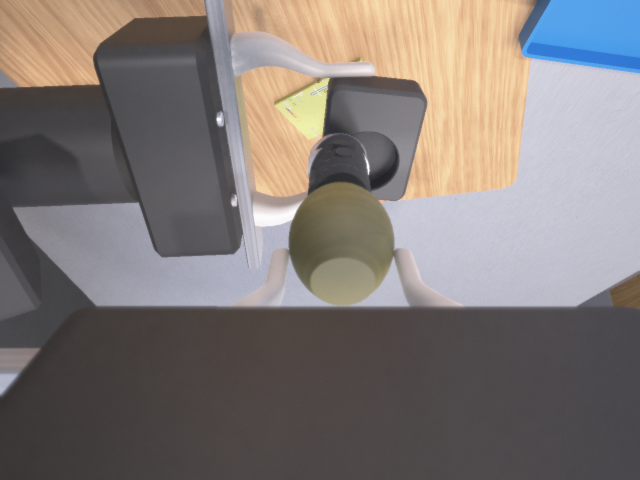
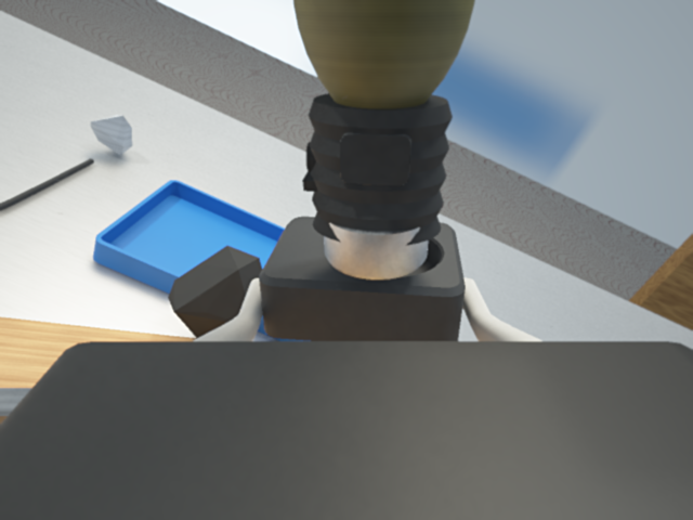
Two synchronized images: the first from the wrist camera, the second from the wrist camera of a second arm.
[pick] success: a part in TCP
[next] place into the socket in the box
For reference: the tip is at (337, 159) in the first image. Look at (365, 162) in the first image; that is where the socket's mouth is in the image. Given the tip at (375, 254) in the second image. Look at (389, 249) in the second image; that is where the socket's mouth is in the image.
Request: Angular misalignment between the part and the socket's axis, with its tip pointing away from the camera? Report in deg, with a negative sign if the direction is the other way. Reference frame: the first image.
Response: 0
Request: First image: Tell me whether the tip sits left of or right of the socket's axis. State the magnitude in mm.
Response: Left, 10.7 mm
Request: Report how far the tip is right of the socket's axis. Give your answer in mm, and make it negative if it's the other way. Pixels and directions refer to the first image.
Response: -10.7
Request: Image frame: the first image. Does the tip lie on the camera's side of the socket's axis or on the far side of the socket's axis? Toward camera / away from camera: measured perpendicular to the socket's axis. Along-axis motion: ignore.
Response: Camera's side
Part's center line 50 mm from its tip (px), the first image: (341, 238)
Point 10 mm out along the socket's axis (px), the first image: (367, 175)
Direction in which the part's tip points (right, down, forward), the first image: [0.01, -0.61, 0.79]
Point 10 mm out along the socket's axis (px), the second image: (390, 211)
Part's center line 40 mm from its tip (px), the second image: (381, 60)
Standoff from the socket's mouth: 4.7 mm
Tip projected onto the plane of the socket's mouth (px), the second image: (374, 272)
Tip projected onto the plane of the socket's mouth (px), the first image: (337, 154)
